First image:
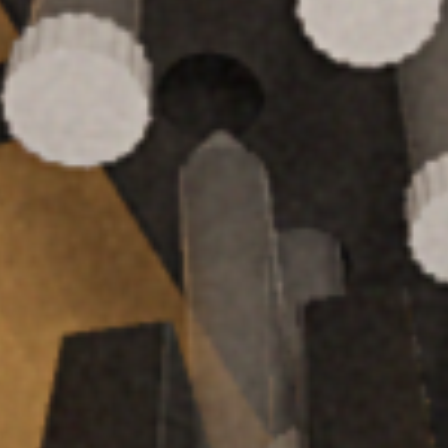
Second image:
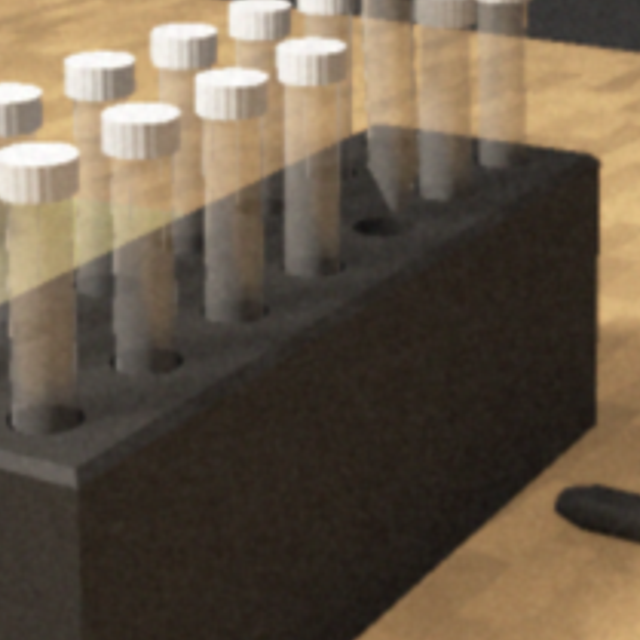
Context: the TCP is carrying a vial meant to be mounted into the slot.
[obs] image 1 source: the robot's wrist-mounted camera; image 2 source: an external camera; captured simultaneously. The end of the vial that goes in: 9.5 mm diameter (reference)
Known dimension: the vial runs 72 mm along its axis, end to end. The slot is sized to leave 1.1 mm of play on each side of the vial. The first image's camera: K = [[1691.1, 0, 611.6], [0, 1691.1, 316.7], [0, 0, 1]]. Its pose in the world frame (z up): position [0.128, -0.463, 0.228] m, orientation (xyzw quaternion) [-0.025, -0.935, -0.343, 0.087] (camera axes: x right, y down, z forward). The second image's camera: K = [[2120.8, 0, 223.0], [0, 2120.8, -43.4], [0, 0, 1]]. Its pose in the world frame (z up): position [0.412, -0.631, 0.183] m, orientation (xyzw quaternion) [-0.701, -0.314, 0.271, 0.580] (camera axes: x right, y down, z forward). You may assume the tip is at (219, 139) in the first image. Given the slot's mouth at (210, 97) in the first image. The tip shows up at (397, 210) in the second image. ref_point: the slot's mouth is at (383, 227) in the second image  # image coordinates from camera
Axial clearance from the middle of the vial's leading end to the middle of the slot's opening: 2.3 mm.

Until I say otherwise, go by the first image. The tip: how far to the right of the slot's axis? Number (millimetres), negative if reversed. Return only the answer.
1.0
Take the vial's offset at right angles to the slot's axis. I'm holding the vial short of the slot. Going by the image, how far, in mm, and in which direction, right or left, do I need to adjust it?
1.0 mm, left
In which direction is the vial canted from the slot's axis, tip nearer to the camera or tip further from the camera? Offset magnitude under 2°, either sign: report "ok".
ok
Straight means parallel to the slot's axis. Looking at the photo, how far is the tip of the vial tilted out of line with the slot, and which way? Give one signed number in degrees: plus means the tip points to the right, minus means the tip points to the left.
-2.5°
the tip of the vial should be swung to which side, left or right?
right
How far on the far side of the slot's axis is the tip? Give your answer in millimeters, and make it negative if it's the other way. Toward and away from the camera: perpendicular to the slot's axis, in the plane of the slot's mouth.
4.1
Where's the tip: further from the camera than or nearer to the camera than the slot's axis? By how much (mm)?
4.1 mm further
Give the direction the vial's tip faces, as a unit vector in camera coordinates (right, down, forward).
[-0.23, -0.62, 0.75]
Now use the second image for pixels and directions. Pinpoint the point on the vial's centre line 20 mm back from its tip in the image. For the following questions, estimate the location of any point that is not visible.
(392, 107)
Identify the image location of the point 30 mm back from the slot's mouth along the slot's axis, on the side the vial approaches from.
(382, 71)
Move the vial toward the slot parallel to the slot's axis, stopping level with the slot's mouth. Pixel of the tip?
(397, 221)
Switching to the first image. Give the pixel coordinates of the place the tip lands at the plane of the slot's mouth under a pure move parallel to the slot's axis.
(219, 128)
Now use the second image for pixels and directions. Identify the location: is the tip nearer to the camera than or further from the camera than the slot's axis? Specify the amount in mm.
3.3 mm further
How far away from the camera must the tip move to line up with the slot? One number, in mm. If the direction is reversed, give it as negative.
-3.3
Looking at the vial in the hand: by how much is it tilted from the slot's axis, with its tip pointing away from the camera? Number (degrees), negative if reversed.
-1.1
